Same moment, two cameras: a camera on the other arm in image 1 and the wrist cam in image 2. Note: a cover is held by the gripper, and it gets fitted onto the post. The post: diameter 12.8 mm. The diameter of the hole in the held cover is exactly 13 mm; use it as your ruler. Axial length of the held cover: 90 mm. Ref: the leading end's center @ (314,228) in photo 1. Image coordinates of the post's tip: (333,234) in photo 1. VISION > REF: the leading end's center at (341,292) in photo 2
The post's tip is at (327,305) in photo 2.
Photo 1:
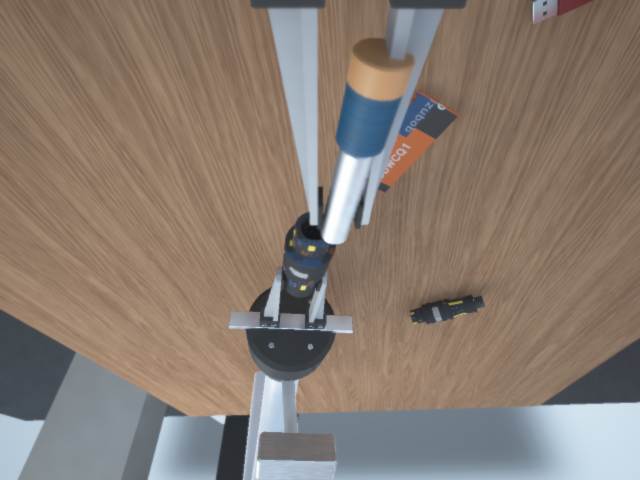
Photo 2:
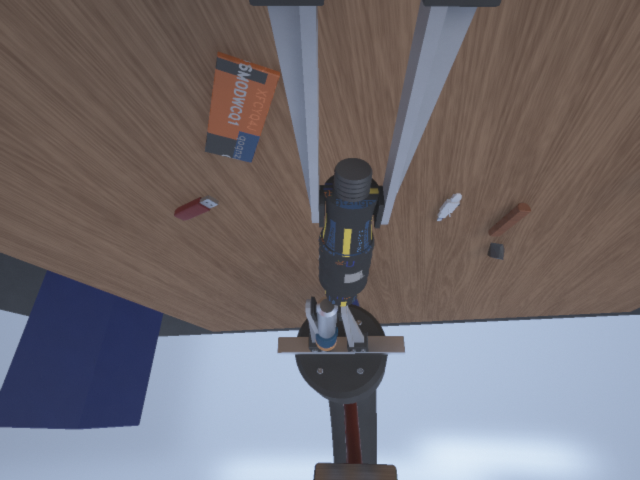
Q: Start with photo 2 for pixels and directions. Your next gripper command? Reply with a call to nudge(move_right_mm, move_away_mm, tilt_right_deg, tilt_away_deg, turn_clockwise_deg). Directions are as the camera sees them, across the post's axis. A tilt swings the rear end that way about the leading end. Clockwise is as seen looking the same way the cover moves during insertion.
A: nudge(-7.7, -7.3, 0, -10, 0)
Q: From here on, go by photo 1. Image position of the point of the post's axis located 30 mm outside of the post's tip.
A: (324,268)
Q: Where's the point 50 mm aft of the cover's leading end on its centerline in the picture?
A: (304,265)
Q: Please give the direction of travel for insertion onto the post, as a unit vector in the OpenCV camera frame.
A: [0.13, -0.58, -0.81]
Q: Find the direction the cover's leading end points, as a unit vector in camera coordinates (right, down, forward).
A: [0.14, -0.43, -0.89]
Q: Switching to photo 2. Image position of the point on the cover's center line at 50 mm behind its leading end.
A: (346,236)
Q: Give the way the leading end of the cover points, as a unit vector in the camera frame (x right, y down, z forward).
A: [0.00, 0.65, 0.76]
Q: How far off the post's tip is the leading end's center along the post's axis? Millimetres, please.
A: 4.9 mm
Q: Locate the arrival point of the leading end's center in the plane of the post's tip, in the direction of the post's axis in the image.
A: (341,295)
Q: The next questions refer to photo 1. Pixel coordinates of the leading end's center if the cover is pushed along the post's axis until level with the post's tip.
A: (315,222)
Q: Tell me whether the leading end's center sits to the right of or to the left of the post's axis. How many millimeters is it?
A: left, 9.4 mm
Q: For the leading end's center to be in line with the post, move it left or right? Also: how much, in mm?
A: right, 9.4 mm
